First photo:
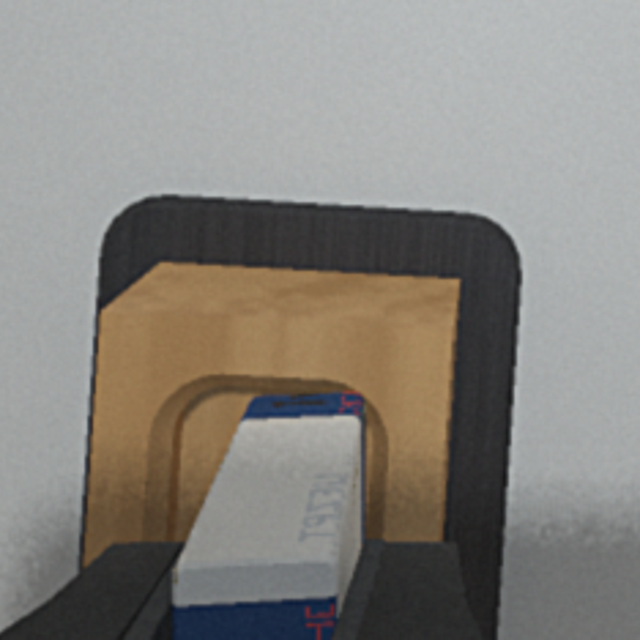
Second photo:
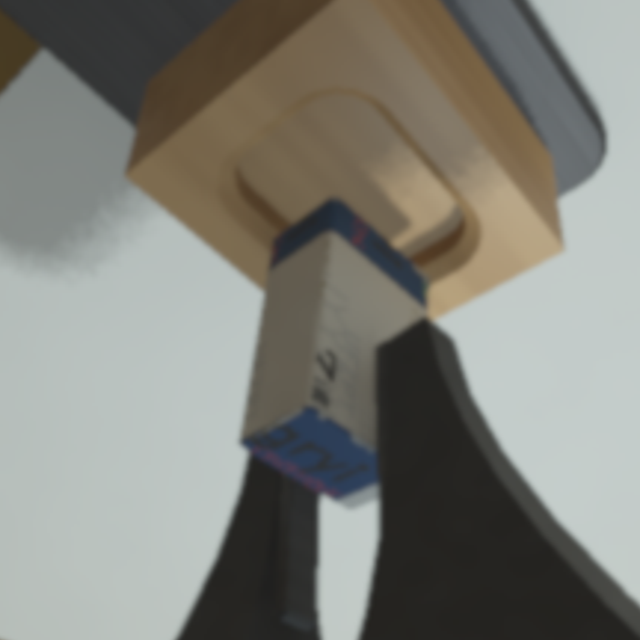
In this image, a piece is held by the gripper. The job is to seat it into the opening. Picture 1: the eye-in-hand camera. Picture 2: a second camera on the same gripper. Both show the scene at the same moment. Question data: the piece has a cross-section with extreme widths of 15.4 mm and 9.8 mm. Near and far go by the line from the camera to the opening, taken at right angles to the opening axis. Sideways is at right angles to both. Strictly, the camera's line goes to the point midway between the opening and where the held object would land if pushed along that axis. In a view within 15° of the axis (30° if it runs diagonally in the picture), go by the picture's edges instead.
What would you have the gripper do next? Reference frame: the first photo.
Swing the piece's back end 3 deg left, pivoting on its tip. Turn it 4 deg clockwise, as seen from its back end. Shift the piece 5.2 mm away from the camera. Then push it straight in.
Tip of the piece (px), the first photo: (307, 483)
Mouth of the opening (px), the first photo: (263, 528)
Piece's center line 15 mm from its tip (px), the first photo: (282, 581)
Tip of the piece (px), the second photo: (352, 259)
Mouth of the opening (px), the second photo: (352, 214)
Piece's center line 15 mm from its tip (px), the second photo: (341, 367)
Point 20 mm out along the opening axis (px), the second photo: (346, 361)
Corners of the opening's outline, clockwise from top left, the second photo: (214, 185), (345, 85), (483, 242), (357, 314)
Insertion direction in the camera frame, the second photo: [0.03, -0.84, 0.53]
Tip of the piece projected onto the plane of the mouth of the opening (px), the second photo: (352, 256)
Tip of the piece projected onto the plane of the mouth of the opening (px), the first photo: (308, 480)
